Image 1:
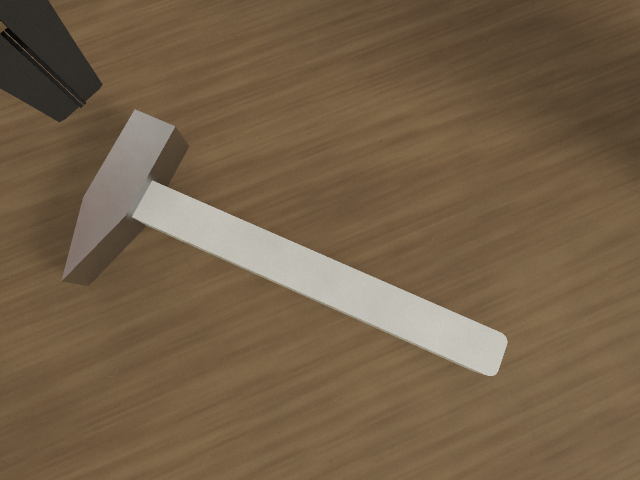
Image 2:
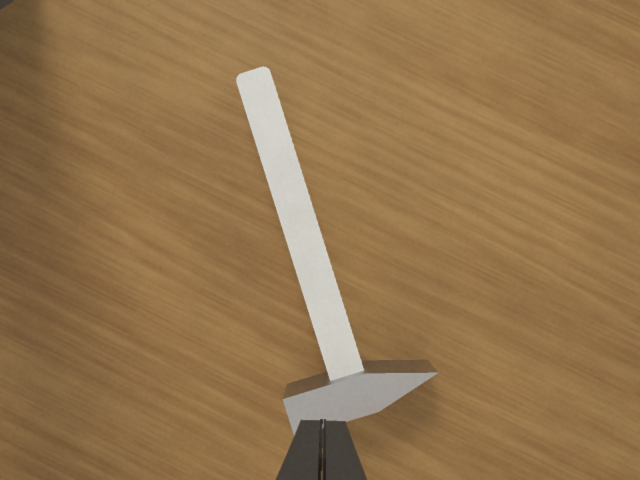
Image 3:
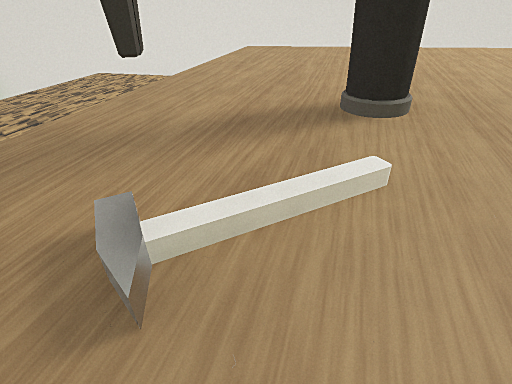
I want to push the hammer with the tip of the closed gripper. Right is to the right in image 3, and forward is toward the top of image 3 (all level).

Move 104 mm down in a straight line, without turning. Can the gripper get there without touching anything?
No
